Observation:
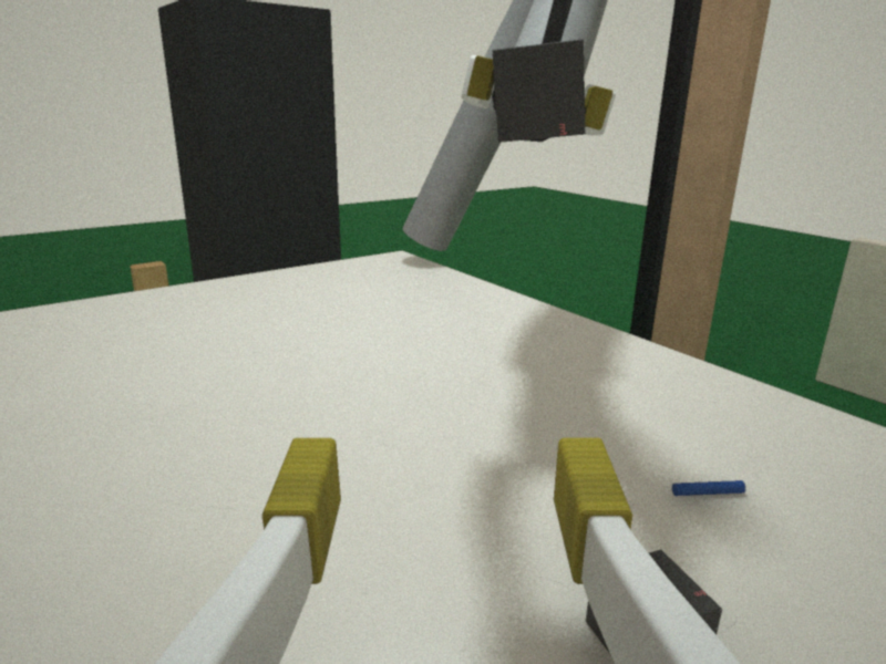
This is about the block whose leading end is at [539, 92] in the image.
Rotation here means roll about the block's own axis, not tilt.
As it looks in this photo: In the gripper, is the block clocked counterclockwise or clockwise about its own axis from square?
Counterclockwise
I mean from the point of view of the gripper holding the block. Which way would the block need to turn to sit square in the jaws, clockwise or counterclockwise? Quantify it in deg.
Counterclockwise, 19.3 deg
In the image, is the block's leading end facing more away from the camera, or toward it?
Toward
